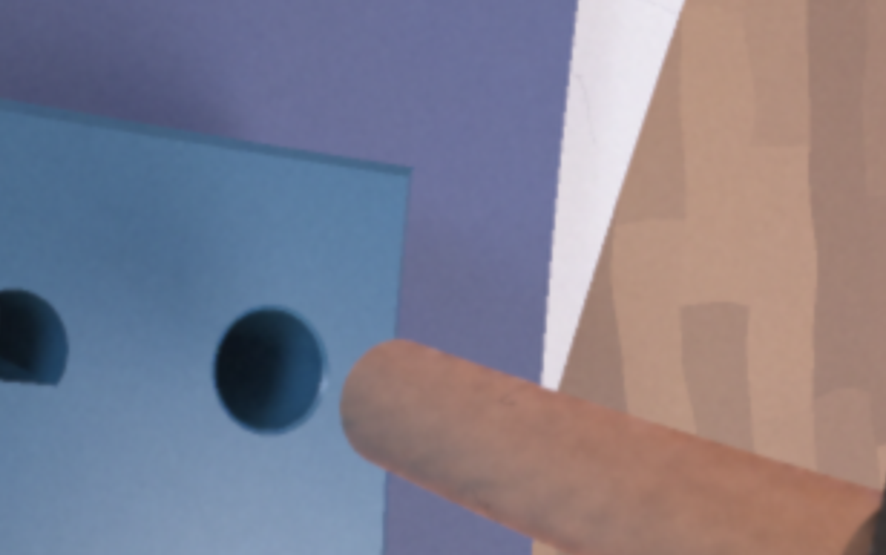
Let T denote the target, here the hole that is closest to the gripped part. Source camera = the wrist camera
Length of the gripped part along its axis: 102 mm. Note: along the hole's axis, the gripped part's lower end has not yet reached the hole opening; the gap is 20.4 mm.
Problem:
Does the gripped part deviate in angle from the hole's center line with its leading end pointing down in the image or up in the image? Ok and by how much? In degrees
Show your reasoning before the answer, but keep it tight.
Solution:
Leading end at [388, 400]
30 mm back along its center line: [676, 513]
If it were straight, that would be at [650, 465]
The difference has a component of 42.1 px down in the image
At about 18.52 px/mm, that's 42.1 / 18.52 = 2.3 mm
Its tail end leans asin(2.3 / 30) = 4° that way, so its leading end points up in the image
Answer: up, 4 degrees
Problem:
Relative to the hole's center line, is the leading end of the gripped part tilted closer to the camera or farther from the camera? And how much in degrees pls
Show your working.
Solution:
If it were straight, the gripped part would be seen about 28° from end-on
It's seen about 34° from end-on
Its tail end leans 34 - 28 = 6° farther from the camera, so its leading end points closer to the camera
Answer: closer, 6 degrees
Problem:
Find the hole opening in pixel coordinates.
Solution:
[271, 370]
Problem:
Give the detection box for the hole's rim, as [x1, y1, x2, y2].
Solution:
[216, 309, 324, 430]
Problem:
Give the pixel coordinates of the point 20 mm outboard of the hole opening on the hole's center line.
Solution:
[382, 401]
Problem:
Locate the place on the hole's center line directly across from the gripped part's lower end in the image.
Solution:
[385, 402]
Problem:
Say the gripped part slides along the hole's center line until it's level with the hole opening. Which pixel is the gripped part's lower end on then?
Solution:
[273, 369]
